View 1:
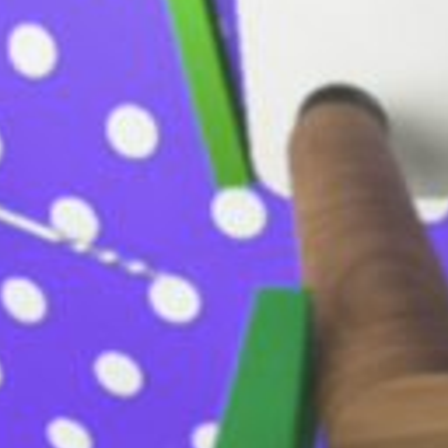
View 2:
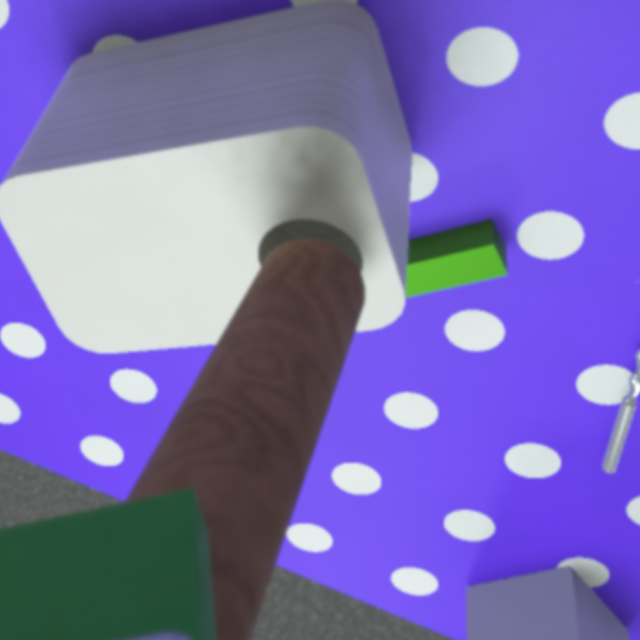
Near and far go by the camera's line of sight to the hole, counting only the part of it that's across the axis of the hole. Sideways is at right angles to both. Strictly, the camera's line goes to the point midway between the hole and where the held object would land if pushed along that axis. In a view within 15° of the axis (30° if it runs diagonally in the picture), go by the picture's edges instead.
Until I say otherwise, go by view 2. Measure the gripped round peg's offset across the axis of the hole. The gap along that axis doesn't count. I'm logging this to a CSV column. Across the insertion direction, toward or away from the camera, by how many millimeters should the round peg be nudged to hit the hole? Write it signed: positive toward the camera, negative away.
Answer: -1.2
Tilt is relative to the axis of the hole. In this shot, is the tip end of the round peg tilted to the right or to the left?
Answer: It's tilted to the right.
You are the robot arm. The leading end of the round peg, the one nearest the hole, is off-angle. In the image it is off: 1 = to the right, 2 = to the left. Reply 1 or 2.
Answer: 1
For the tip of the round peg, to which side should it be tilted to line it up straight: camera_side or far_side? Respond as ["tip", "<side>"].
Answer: ["tip", "camera_side"]
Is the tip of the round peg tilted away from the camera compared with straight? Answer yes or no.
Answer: yes
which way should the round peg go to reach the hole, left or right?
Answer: left
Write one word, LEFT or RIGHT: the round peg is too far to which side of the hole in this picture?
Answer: RIGHT
